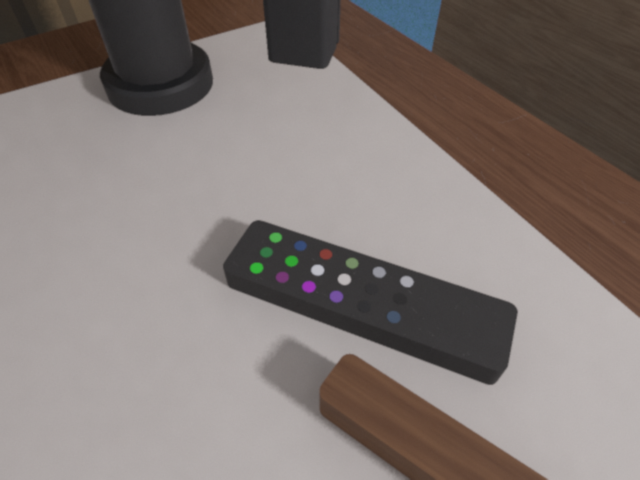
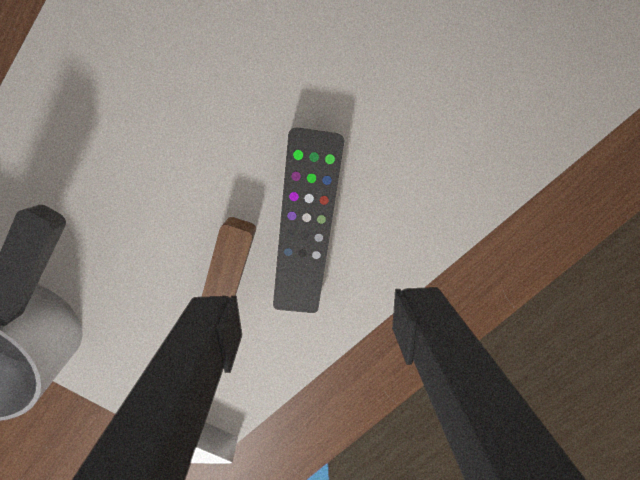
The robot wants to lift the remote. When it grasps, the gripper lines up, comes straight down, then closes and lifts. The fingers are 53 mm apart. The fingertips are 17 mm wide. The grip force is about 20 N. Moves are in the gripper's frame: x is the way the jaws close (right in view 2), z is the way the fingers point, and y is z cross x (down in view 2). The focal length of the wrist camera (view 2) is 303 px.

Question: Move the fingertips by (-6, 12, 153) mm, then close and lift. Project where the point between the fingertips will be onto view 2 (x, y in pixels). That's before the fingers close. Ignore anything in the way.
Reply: (306, 216)

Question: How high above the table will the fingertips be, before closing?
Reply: 10 mm

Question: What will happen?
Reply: It's held firmly, and lifts cleanly.

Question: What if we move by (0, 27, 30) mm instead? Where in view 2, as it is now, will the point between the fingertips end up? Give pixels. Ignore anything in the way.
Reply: (317, 323)

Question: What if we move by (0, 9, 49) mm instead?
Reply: (315, 271)

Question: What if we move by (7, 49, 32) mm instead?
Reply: (333, 356)

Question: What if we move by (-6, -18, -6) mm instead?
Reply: (294, 274)

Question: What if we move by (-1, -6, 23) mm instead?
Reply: (312, 267)

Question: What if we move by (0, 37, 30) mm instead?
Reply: (318, 339)

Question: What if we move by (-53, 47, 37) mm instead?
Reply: (215, 351)
